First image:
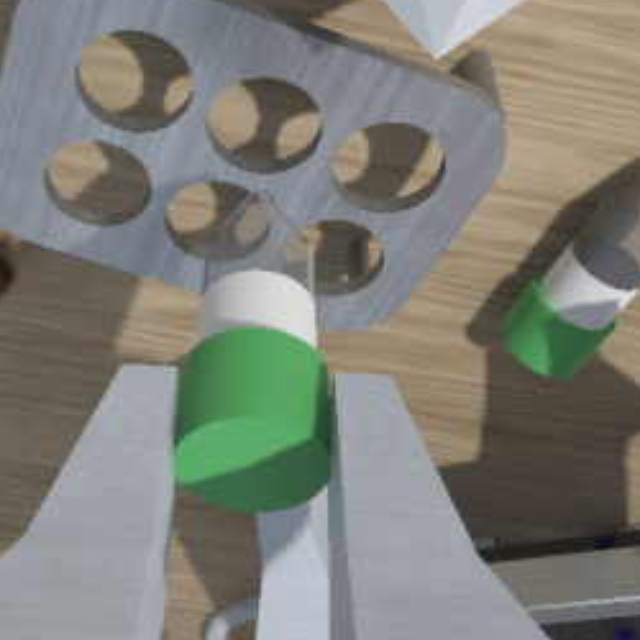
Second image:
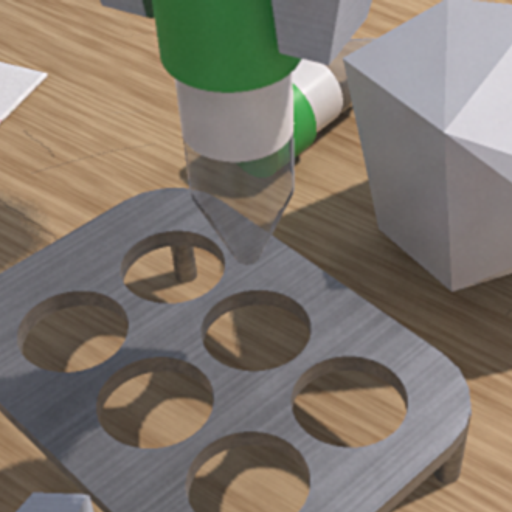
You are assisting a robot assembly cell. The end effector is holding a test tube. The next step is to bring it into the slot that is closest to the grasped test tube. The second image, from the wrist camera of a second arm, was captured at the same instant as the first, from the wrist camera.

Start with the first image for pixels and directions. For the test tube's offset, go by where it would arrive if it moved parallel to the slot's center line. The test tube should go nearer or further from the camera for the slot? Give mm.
Nearer, 0.8 mm.
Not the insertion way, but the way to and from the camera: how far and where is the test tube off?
0.8 mm too far from the camera
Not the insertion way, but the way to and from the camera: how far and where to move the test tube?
0.8 mm closer to the camera
